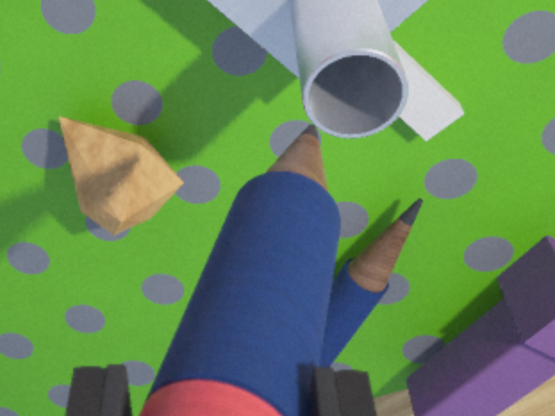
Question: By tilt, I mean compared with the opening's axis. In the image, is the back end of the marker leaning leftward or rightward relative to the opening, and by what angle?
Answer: Leftward, 8.8°
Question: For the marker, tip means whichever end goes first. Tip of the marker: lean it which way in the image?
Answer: Left
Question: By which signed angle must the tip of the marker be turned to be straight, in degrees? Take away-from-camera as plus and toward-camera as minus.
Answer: -12.0°
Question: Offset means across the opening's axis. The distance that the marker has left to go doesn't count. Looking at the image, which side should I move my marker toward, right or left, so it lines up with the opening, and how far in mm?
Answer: Right, 10.7 mm
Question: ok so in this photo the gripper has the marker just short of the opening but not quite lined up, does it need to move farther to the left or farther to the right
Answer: farther to the right
